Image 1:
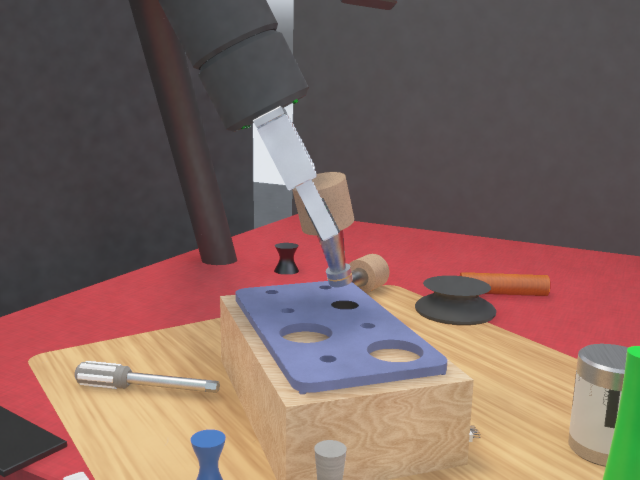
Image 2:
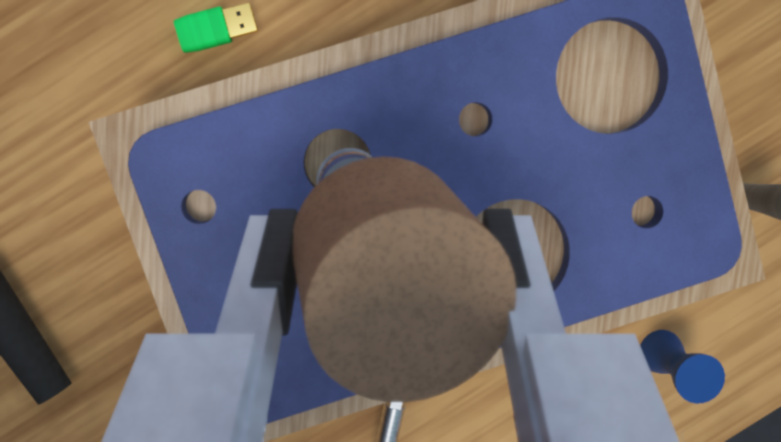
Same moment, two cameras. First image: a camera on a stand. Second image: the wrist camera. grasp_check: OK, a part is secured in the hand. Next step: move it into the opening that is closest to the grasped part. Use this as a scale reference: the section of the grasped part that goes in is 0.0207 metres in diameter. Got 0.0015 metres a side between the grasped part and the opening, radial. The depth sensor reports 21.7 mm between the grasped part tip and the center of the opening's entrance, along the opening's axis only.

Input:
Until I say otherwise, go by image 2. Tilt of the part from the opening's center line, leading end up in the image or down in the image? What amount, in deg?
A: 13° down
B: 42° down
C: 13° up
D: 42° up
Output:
C
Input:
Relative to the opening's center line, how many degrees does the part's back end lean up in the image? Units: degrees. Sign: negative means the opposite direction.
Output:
-13
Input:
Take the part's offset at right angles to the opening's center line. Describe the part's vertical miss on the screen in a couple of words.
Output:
Too far down
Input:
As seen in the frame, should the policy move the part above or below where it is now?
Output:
Above
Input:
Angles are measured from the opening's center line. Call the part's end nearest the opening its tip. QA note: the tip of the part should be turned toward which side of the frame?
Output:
Right
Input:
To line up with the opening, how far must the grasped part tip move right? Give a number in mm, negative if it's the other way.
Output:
-3.7
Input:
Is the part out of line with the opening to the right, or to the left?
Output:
right
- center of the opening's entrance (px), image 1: x=344, y=304
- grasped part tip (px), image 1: x=340, y=281
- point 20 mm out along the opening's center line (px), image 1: x=345, y=282
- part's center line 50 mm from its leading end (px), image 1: x=328, y=226
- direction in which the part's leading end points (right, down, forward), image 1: [0.21, 0.91, 0.37]
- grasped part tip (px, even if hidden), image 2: x=348, y=179
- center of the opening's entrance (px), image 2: x=337, y=163
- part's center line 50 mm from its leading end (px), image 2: x=377, y=237
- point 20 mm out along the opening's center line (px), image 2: x=337, y=165
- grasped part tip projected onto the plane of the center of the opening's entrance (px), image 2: x=348, y=174
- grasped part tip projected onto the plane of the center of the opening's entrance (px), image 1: x=340, y=306
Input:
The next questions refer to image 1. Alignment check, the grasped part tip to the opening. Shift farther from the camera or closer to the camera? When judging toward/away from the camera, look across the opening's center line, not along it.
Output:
farther
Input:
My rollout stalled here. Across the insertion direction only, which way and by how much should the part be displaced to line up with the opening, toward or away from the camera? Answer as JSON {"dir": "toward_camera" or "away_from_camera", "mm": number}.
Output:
{"dir": "away_from_camera", "mm": 4.0}
